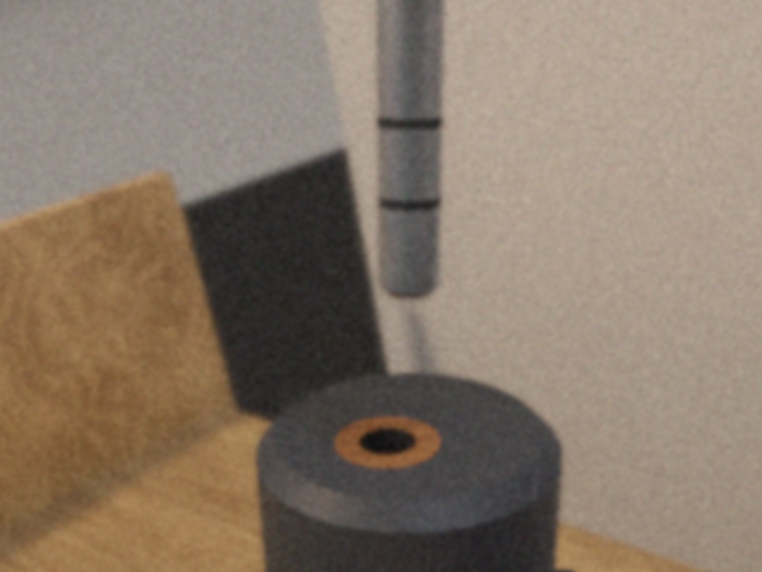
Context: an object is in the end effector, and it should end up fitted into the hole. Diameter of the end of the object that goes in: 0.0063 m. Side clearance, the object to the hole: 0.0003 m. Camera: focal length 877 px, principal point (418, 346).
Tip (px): (409, 293)
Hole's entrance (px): (387, 441)
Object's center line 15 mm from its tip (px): (410, 143)
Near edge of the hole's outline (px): (387, 455)
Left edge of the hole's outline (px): (358, 441)
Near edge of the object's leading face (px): (409, 299)
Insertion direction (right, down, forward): [0.00, 0.92, 0.38]
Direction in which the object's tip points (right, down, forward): [-0.01, 0.95, 0.32]
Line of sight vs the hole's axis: 61.3 degrees
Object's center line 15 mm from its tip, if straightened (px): (407, 144)
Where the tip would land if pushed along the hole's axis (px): (410, 477)
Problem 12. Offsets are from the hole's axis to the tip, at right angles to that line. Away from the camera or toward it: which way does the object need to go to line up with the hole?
away
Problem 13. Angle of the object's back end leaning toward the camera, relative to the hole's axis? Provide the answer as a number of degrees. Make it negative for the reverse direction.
-4.0
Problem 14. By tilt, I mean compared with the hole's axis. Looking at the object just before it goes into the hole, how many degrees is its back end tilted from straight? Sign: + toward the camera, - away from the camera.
-4.0°
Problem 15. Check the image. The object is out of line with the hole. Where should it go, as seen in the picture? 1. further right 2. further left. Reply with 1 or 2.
2
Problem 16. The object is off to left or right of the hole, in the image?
Right
